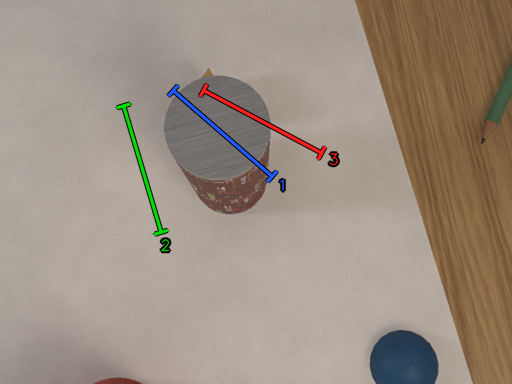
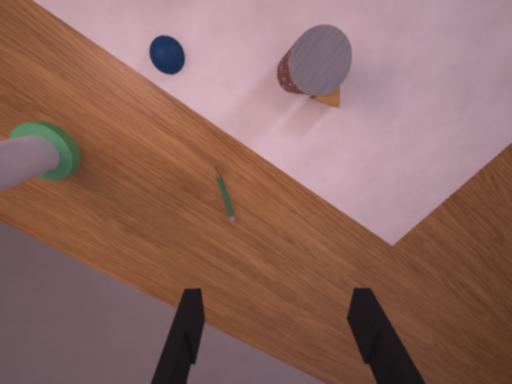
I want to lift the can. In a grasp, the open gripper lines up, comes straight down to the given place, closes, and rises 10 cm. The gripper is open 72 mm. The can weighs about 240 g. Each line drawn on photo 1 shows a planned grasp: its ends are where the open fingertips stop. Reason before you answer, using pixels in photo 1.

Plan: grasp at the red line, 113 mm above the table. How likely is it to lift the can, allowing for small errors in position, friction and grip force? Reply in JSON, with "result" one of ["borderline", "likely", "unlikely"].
Open fingertips: (203, 90) and (321, 153)
Way in: a finger hits the can at (188, 93).
Answer: {"result": "unlikely"}
